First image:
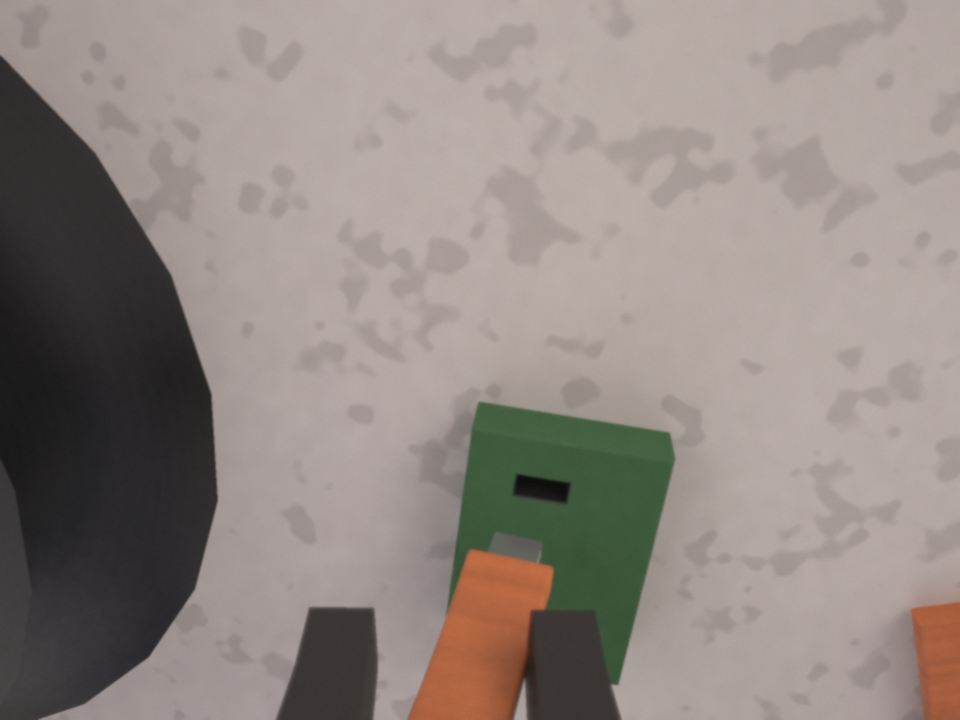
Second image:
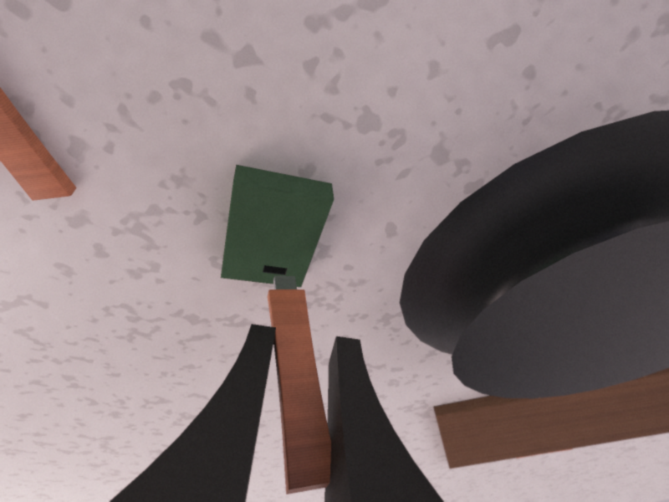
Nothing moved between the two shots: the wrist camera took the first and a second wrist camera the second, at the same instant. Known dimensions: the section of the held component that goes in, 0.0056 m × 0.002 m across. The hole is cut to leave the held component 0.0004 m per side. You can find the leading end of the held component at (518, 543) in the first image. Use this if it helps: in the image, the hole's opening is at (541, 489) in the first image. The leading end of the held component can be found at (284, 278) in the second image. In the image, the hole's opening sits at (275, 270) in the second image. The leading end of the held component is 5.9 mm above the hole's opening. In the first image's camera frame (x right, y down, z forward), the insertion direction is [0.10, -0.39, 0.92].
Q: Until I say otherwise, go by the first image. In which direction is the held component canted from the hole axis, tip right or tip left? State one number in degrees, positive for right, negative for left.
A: 7
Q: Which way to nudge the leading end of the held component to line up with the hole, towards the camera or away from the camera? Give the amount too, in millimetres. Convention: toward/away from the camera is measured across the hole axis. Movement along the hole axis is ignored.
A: 3.9 mm towards
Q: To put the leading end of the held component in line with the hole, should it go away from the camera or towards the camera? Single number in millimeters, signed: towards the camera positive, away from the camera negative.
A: 3.9
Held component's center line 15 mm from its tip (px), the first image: (490, 631)
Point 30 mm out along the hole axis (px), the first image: (526, 672)
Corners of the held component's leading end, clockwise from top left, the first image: (495, 531), (542, 541), (540, 556), (493, 546)
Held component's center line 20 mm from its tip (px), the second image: (293, 344)
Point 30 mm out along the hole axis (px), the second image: (271, 369)
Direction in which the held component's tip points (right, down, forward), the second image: [-0.20, -0.72, 0.67]
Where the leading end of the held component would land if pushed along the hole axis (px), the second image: (284, 261)
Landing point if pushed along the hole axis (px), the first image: (521, 515)
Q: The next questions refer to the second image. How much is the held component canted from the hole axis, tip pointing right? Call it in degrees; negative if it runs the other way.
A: -7
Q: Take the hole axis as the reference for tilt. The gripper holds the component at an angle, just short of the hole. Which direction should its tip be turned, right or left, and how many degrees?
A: Right, 7 degrees
